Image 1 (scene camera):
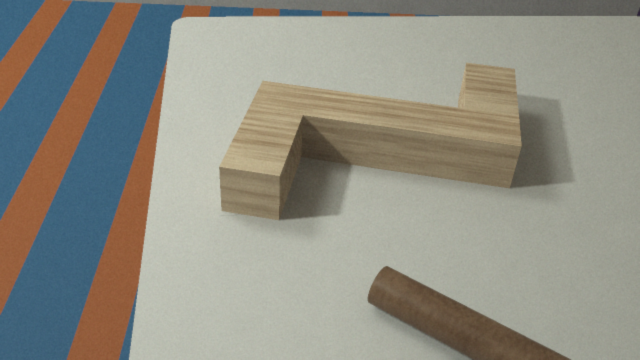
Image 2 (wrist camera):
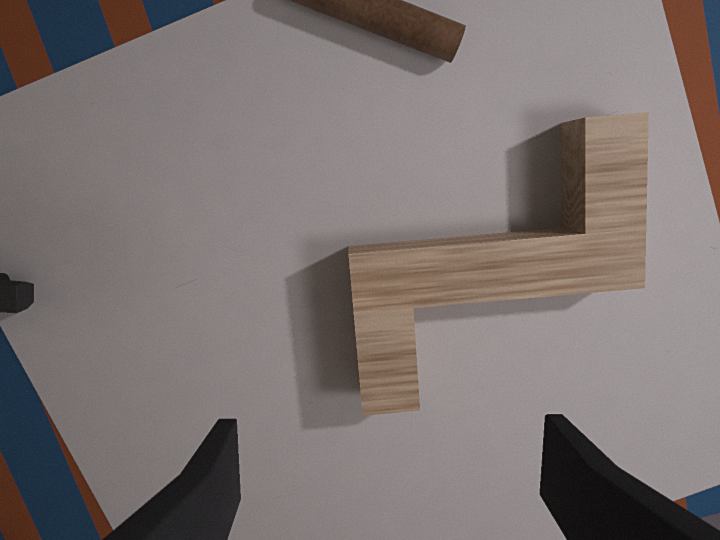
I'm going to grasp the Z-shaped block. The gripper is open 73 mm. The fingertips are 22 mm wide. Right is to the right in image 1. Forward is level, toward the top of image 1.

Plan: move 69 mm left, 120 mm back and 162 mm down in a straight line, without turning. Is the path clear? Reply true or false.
false
